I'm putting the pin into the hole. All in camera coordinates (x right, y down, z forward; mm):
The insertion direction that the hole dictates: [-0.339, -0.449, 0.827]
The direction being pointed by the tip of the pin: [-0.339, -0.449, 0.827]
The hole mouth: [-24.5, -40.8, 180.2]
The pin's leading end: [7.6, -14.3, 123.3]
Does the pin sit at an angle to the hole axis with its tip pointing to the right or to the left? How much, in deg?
0 degrees
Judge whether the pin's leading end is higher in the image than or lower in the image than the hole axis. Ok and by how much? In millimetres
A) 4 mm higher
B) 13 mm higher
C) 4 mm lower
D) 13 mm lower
A
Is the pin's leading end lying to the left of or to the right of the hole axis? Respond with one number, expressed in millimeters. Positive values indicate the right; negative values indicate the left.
9
